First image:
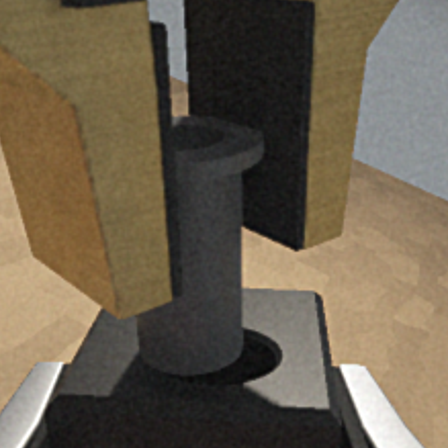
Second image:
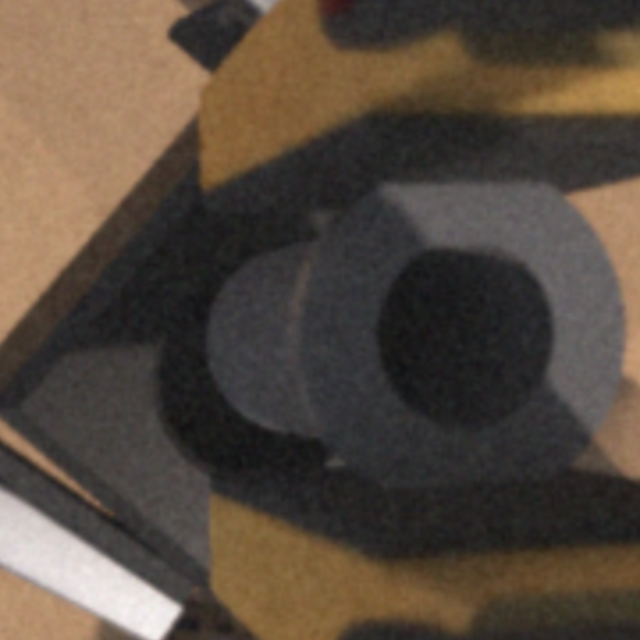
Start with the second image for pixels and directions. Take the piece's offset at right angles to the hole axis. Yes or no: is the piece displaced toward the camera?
No

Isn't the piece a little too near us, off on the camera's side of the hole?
No

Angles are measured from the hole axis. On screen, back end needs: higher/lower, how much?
Lower, 5°

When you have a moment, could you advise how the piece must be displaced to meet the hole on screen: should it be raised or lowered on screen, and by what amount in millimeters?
Lowered, 3 mm

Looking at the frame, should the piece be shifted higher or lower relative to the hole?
Lower

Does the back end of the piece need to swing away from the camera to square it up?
Yes

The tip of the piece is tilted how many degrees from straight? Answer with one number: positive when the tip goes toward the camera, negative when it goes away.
-4°

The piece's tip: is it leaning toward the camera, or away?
away
